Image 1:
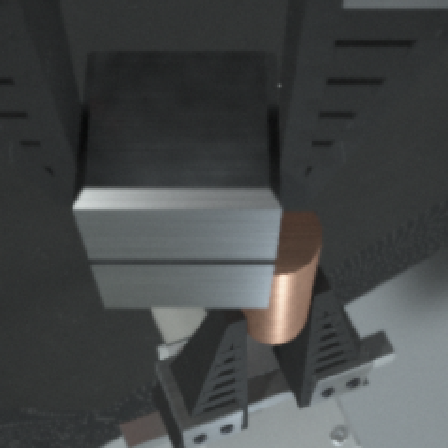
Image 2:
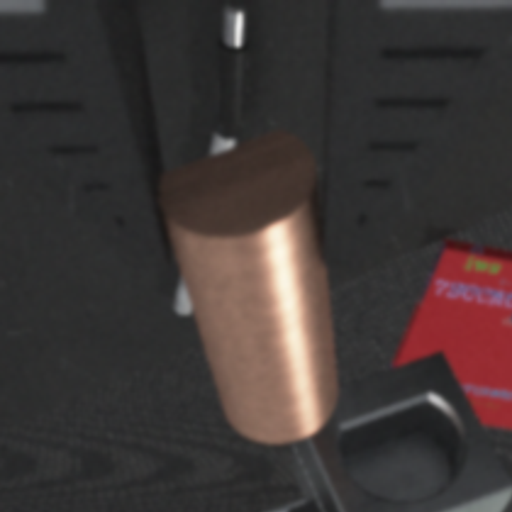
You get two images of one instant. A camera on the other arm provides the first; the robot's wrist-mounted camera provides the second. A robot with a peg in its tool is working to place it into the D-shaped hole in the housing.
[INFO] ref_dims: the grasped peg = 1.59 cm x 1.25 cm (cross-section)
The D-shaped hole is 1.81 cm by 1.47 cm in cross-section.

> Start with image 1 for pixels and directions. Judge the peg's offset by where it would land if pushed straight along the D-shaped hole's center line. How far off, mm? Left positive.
-15 mm

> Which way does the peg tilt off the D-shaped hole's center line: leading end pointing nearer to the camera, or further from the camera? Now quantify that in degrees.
Nearer, 8°

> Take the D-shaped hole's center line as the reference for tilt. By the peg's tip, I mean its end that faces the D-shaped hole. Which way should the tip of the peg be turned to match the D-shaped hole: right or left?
Right

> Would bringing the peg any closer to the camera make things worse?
No

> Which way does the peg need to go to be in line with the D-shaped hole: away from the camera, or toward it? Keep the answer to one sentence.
It needs to go toward the camera.
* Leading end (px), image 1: (277, 234)
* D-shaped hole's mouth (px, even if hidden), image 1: (187, 240)
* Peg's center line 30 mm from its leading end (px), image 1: (273, 304)
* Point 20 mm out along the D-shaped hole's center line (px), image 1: (192, 307)
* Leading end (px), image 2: (280, 394)
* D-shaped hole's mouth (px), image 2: (401, 443)
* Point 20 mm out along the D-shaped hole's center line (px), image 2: (421, 365)
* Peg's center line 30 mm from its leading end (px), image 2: (243, 214)
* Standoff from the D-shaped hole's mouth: 10 mm
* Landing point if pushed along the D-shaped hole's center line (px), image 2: (281, 430)
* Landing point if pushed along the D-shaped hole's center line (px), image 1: (283, 196)

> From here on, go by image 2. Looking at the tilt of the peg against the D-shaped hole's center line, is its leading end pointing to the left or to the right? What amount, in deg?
Right, 7°

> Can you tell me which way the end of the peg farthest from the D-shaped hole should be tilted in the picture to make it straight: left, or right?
Right
